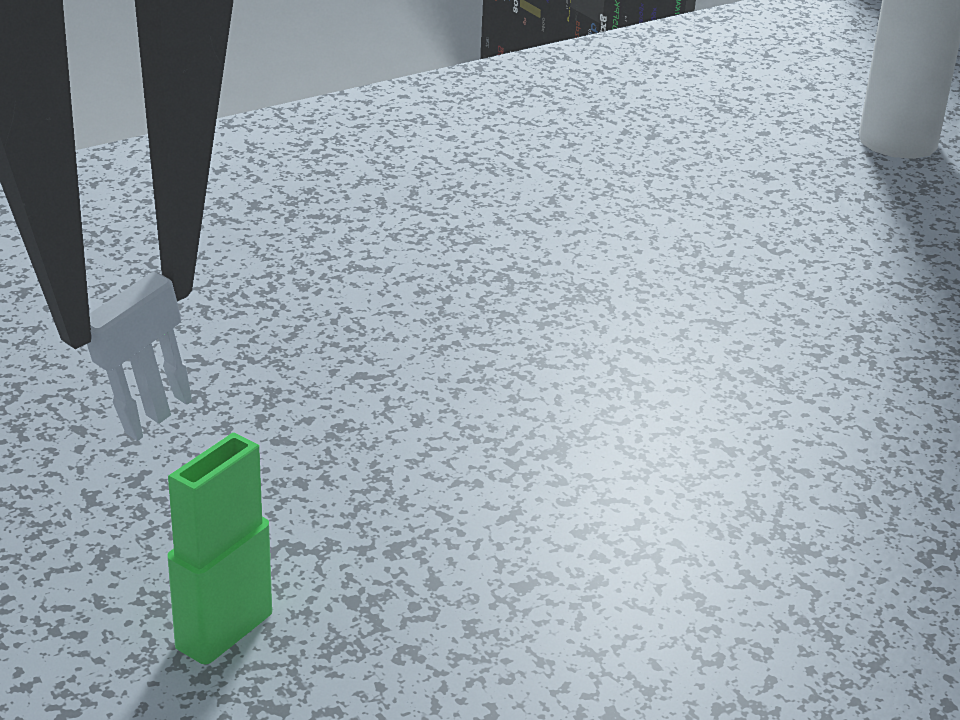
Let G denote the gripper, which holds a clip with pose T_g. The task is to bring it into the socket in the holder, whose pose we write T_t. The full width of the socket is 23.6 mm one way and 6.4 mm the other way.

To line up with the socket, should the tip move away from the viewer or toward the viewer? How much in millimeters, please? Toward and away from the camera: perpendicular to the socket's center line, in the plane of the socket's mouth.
4.4 mm toward
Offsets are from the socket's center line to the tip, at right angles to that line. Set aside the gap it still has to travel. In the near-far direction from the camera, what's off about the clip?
It's too far from the camera.
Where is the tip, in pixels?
[158, 416]
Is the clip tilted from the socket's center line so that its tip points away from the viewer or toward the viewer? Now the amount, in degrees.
8° away
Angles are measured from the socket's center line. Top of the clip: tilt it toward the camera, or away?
Away
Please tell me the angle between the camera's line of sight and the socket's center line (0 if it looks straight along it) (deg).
53
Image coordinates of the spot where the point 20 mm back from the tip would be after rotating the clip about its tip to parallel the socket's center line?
[154, 358]
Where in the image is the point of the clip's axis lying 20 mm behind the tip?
[144, 365]
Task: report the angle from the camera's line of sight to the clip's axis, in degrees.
48
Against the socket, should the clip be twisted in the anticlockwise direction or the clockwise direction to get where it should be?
anticlockwise
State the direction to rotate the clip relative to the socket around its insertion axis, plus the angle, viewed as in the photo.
counterclockwise, 6°
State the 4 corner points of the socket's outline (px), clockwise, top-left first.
[177, 474], [233, 437], [249, 445], [193, 483]
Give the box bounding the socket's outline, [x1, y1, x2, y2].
[177, 437, 249, 483]
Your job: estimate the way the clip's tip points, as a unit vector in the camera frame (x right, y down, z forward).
[0.07, 0.73, 0.68]
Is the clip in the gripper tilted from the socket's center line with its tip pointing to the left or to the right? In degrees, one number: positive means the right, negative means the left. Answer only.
8
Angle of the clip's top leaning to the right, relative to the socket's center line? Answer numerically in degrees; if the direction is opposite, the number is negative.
-8
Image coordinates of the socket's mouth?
[214, 459]
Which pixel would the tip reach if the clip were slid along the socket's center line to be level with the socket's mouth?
[162, 454]
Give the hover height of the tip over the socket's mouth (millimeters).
13.9
